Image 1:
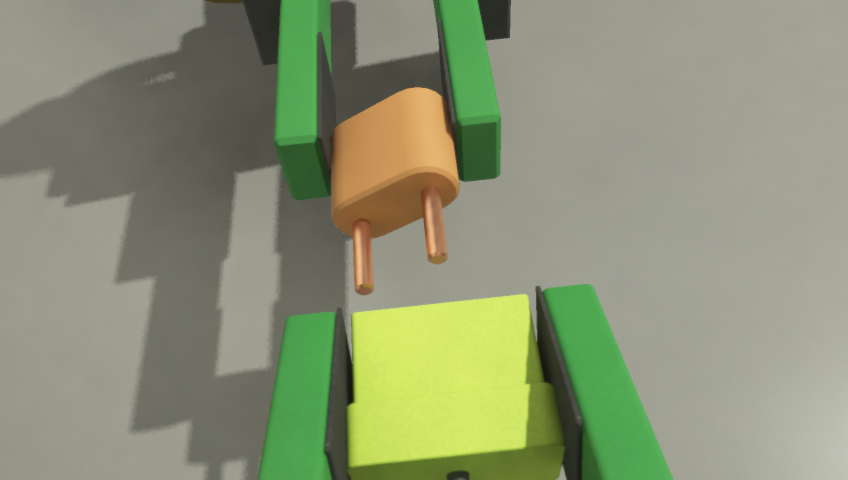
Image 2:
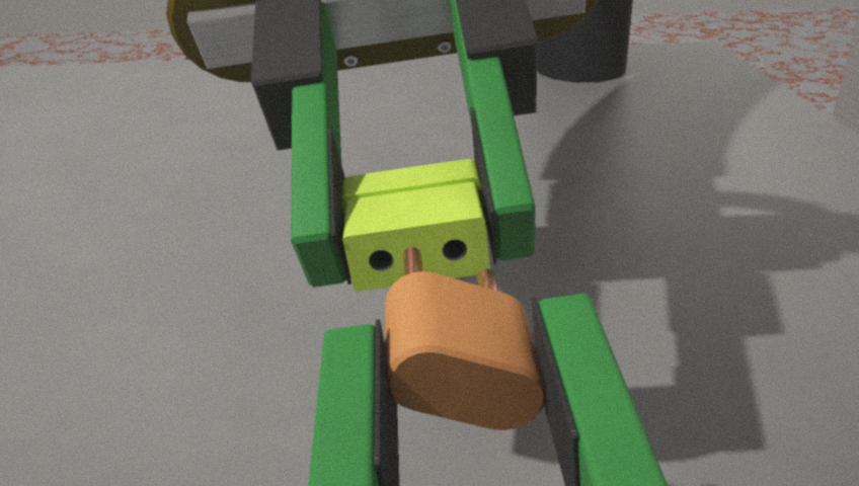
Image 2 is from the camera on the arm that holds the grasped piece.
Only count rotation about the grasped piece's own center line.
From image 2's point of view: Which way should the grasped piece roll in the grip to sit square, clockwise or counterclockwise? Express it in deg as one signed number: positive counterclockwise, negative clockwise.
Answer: 28

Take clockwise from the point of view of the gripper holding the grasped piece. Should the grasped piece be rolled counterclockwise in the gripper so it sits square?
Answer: yes

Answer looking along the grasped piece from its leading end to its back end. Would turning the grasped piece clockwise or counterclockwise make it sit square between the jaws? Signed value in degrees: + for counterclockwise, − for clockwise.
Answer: -28
